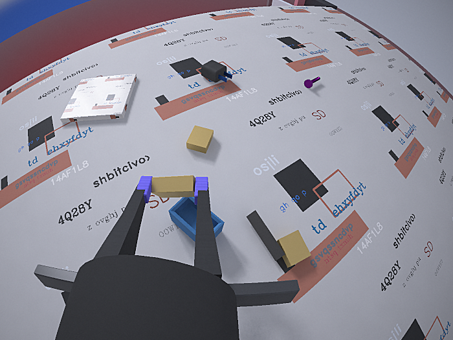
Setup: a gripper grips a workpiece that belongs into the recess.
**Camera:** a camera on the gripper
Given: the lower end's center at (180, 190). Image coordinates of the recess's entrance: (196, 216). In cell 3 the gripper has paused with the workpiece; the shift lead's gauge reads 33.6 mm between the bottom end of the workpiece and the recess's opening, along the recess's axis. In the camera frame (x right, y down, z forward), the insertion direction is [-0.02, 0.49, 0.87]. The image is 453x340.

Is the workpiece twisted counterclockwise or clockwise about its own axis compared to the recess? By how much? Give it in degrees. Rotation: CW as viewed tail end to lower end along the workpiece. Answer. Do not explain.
43° counterclockwise
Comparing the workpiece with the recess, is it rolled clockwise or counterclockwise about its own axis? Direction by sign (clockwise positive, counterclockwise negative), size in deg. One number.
-43
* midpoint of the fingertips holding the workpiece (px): (174, 180)
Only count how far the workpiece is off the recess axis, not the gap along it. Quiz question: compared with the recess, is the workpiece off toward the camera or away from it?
Away from it
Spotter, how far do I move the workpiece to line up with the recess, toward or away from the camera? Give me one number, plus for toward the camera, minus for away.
+8.7 mm
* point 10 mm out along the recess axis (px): (195, 212)
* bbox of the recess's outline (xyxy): [174, 196, 218, 237]
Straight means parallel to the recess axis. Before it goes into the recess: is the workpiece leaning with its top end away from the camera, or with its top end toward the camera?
toward
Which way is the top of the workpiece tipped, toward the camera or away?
toward
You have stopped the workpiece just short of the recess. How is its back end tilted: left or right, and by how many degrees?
Left, 10°
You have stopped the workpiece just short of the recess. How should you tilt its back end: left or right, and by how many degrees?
Right, 10°
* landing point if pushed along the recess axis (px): (182, 208)
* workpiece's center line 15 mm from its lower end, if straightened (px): (178, 180)
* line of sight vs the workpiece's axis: 17°
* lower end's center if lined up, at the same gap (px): (195, 199)
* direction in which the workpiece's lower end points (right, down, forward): [0.13, 0.21, 0.97]
